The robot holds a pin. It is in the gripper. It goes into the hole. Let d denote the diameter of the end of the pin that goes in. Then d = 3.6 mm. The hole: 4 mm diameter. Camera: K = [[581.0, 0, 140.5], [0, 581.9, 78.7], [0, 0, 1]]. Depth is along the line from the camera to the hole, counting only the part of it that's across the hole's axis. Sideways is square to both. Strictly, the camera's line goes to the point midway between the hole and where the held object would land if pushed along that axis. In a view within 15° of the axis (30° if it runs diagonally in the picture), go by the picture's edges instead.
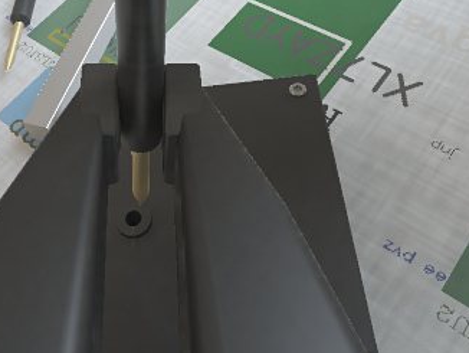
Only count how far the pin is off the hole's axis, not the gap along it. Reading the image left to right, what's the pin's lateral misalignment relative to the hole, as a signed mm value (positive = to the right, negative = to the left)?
+3 mm
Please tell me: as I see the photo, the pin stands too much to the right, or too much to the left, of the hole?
Too much to the right
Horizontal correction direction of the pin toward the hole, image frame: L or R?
L
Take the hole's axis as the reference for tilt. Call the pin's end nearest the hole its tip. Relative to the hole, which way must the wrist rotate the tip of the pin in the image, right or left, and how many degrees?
Right, 12 degrees
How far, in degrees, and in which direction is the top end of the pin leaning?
12° to the right
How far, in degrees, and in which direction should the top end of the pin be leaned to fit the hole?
12° to the left
